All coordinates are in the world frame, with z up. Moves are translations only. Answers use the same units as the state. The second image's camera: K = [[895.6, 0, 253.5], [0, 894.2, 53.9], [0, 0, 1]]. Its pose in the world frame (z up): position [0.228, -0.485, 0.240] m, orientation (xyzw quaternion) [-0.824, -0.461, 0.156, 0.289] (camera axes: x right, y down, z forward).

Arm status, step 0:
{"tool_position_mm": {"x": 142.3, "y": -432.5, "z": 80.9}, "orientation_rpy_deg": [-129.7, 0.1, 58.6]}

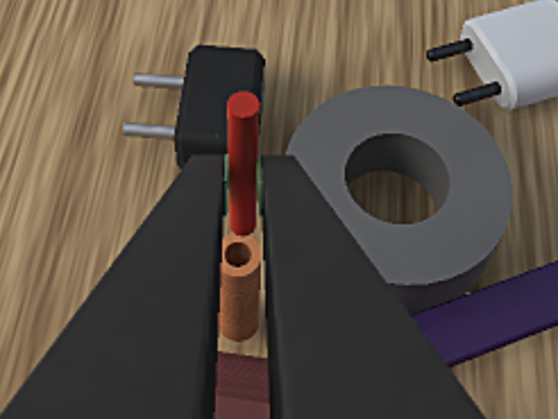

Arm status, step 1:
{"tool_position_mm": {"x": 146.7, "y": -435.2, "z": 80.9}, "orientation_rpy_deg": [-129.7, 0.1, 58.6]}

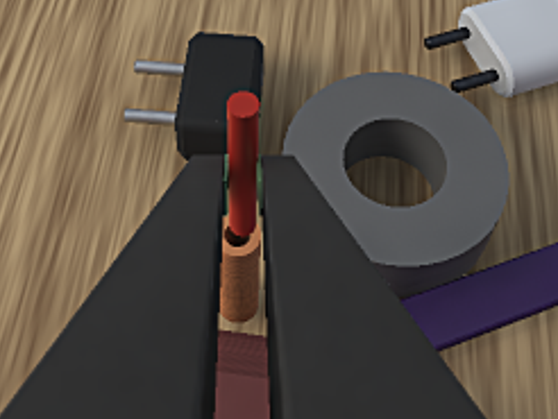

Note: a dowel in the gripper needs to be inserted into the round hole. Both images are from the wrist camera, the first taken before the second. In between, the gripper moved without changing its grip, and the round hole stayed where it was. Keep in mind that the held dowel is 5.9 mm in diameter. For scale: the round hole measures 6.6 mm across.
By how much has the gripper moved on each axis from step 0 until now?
{"x": 4.4, "y": -2.7, "z": 0.0}
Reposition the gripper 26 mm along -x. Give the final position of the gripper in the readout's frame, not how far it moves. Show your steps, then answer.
Now at {"x": 146.7, "y": -435.2, "z": 80.9}
Move by {"x": -26.0, "y": 0.0, "z": 0.0}
x: 146.7 - 26.0 = 120.7
y: -435.2 + 0.0 = -435.2
z: 80.9 + 0.0 = 80.9
Answer: {"x": 120.7, "y": -435.2, "z": 80.9}
